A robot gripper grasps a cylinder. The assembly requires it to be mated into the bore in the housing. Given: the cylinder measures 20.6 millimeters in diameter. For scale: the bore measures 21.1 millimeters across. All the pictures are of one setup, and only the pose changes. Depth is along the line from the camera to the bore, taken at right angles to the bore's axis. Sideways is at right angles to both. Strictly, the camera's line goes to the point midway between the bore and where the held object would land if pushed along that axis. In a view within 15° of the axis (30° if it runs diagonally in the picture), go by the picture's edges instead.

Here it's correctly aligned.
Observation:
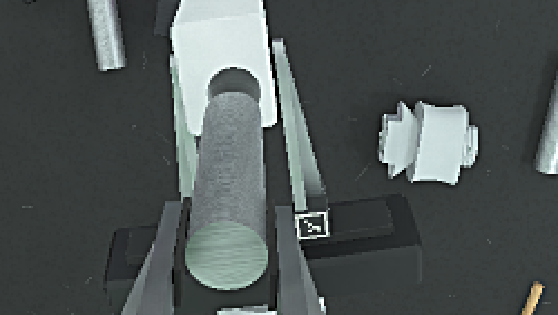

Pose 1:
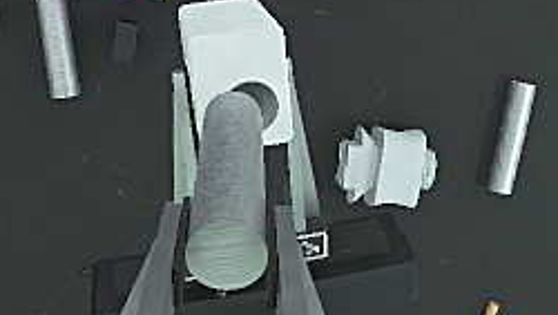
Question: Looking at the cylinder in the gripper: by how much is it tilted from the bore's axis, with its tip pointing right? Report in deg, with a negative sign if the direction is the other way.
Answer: 9.1
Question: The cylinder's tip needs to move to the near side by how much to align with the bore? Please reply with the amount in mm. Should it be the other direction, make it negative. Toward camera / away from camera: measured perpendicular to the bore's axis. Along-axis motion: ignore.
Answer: -4
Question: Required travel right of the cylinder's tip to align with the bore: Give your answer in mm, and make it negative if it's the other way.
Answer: 8

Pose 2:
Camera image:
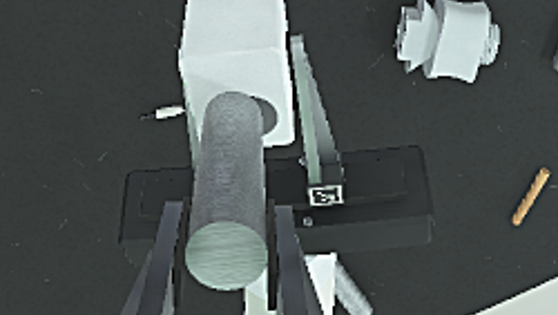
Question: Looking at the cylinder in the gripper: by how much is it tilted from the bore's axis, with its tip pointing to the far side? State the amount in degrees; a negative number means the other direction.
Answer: 20.2
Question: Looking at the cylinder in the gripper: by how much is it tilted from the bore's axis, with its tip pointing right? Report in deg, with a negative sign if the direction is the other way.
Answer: -0.2
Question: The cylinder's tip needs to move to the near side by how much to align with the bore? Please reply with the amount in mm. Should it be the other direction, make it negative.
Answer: -3
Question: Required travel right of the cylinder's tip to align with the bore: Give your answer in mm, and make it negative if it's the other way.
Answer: 6
